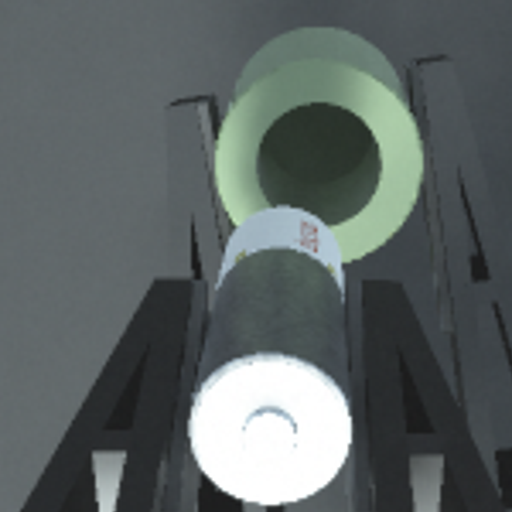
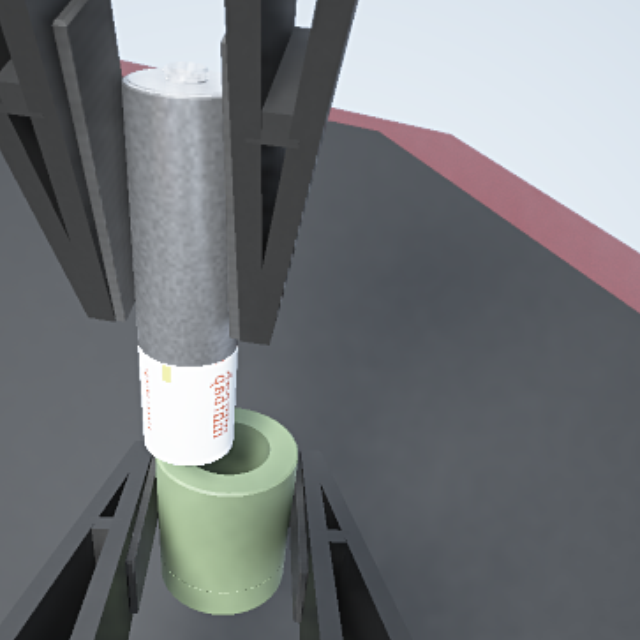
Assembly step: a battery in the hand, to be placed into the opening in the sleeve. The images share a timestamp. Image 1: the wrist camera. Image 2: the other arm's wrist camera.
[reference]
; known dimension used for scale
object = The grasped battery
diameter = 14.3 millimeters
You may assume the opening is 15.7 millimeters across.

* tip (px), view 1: (282, 263)
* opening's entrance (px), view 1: (318, 166)
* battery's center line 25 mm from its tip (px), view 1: (277, 333)
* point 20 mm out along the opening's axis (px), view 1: (319, 206)
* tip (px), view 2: (189, 439)
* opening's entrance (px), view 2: (227, 446)
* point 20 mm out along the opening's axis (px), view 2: (231, 348)
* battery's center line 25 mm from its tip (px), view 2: (188, 293)
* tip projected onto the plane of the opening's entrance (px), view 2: (189, 478)
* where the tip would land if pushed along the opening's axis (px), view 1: (284, 245)

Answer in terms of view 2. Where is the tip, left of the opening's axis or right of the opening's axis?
left

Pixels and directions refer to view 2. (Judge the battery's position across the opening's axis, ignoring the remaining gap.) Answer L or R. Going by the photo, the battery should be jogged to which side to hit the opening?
R

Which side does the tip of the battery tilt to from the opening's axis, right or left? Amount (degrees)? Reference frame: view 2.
0.0°

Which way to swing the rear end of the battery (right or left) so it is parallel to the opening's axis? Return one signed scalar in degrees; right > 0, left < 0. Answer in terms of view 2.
0.0

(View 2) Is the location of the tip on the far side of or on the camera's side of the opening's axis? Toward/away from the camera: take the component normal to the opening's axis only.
camera's side

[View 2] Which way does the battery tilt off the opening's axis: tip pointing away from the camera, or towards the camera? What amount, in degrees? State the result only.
0.0°

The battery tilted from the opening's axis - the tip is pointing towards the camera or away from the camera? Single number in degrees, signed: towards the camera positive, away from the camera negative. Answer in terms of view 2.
0.0
